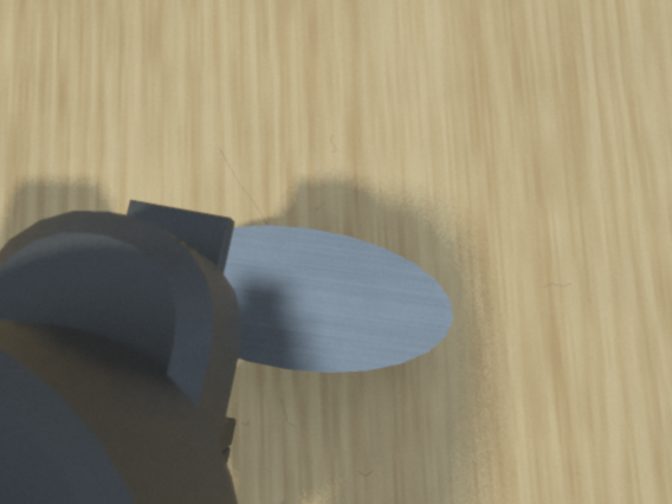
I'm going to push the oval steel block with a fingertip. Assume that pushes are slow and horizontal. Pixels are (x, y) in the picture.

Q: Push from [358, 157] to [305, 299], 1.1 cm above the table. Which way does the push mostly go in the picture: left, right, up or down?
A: down

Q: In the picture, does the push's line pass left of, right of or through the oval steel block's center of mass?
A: Through it

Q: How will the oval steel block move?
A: It slides along with almost no turn.
